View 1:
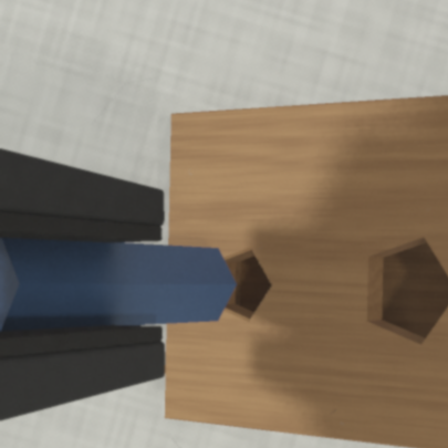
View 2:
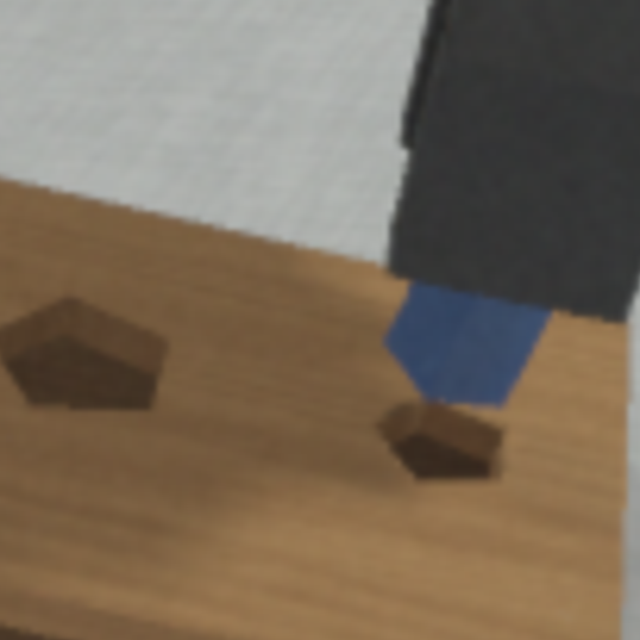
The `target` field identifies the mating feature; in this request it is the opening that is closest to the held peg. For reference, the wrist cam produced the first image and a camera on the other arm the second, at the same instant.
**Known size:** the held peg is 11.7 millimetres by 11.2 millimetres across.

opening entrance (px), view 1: (240, 284)
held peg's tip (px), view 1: (210, 284)
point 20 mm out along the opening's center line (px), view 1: (140, 284)
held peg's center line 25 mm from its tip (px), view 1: (41, 284)
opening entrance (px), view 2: (444, 439)
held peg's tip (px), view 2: (450, 365)
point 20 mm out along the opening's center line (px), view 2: (497, 258)
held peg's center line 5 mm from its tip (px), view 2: (471, 322)
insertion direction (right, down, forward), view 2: [-0.21, 0.79, 0.57]
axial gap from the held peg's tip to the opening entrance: 8 mm
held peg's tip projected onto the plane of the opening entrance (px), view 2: (429, 436)
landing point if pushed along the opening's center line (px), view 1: (246, 284)

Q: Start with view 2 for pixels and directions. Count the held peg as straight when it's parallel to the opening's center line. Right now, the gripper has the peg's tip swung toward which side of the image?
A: Left

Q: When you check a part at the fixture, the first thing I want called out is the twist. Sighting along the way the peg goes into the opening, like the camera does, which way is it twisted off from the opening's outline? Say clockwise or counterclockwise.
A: counterclockwise

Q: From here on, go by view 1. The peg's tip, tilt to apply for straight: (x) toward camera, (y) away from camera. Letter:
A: y

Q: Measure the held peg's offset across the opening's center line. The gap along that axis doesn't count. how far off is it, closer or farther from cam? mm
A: closer, 1 mm

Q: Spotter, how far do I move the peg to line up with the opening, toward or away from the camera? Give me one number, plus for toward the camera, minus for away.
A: -1 mm
